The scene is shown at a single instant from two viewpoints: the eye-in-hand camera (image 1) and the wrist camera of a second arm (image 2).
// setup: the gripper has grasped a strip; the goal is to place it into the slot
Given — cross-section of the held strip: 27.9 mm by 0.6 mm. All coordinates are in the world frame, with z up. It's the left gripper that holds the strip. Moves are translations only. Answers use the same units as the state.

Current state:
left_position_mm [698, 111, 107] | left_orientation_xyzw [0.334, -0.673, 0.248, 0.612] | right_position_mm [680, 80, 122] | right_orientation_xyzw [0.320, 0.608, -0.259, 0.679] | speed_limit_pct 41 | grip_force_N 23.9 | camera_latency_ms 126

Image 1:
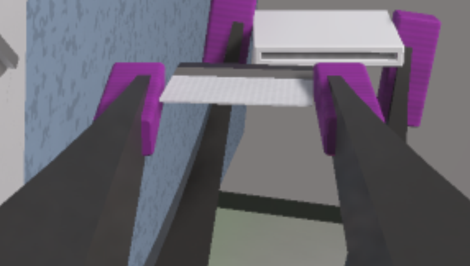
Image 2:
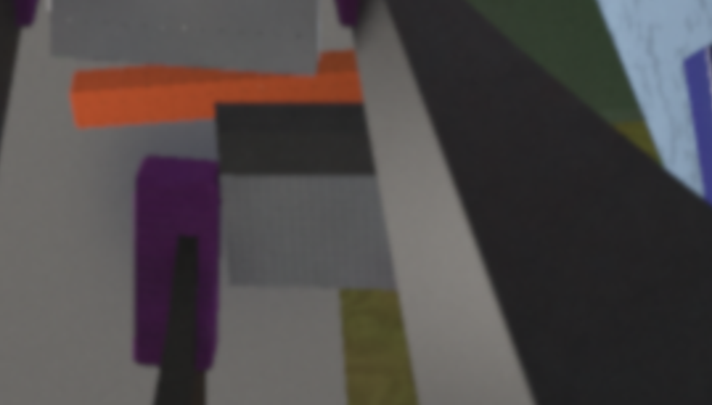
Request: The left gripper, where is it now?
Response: [698, 111, 107]
